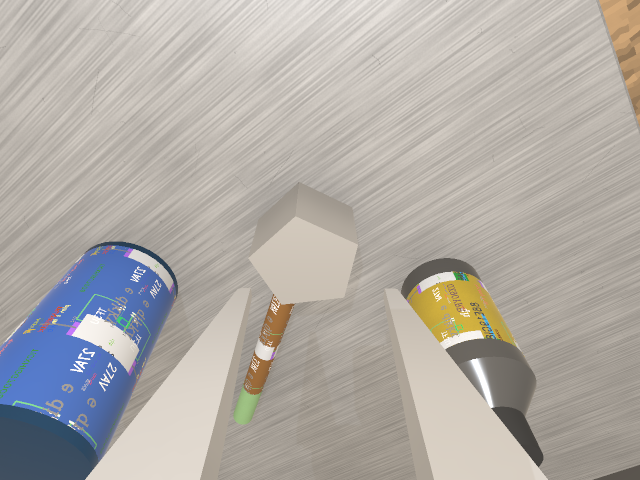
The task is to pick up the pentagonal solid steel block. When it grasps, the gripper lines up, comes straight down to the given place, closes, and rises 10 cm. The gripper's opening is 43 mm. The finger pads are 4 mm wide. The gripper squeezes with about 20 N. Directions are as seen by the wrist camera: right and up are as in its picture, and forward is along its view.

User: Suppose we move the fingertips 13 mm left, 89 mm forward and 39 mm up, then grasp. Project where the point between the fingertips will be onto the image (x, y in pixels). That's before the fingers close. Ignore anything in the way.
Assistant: (294, 200)

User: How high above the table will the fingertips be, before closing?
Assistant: 17 mm

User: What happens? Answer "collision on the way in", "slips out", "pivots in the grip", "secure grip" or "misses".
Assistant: slips out
